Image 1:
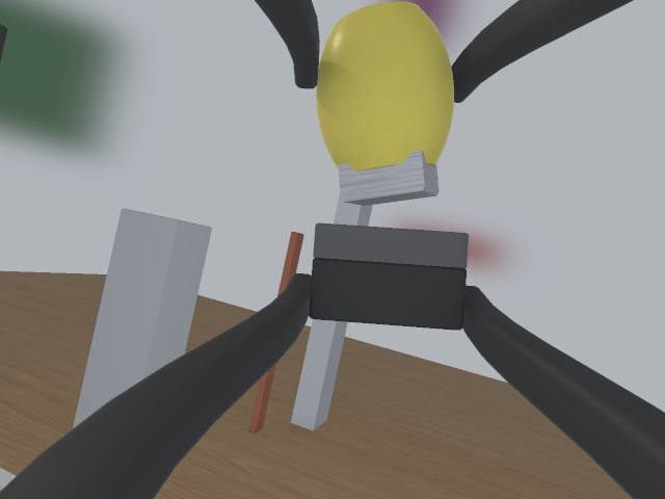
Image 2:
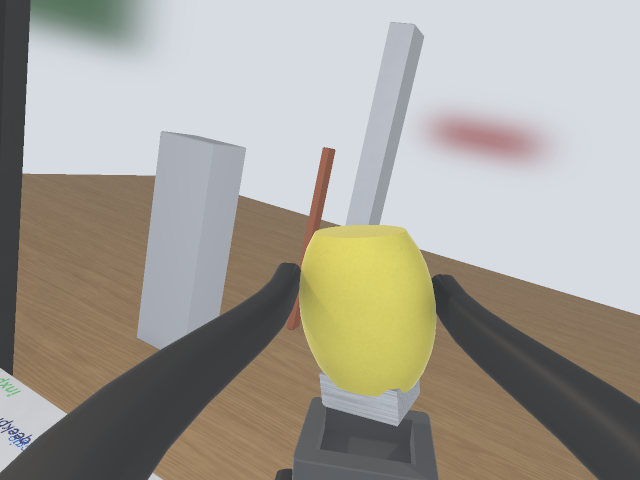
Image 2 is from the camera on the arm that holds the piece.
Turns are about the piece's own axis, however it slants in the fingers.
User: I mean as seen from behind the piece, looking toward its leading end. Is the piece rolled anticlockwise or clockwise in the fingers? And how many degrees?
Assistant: 29 degrees clockwise
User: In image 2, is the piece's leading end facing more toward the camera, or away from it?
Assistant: Away
